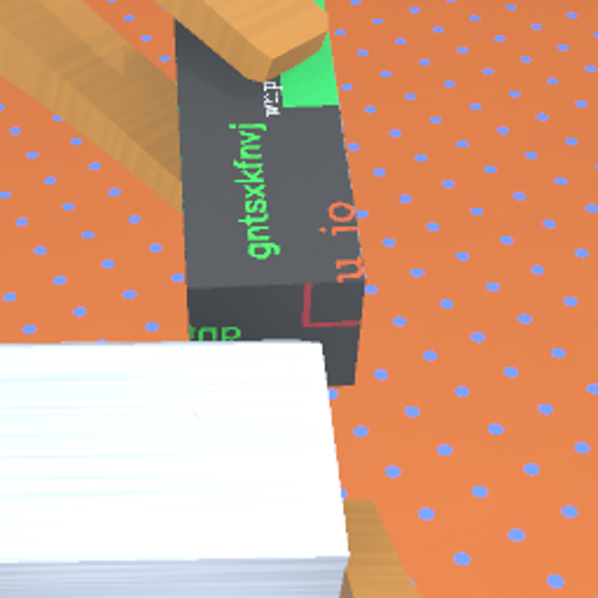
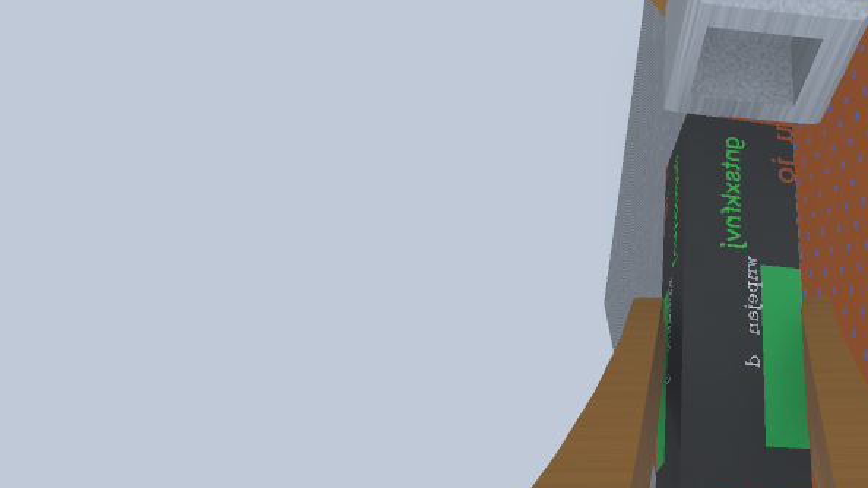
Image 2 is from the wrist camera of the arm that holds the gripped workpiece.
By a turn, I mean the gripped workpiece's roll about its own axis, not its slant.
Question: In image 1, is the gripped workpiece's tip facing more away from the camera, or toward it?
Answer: toward
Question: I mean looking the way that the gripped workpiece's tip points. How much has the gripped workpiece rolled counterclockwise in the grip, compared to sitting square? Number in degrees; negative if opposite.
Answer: -15
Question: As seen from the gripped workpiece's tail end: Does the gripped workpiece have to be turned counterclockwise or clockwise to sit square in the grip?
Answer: counterclockwise
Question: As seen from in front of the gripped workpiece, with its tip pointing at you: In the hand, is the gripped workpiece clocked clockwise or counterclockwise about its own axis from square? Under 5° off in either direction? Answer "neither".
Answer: counterclockwise
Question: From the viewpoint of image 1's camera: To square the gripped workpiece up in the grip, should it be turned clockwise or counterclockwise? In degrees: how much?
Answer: clockwise, 15°
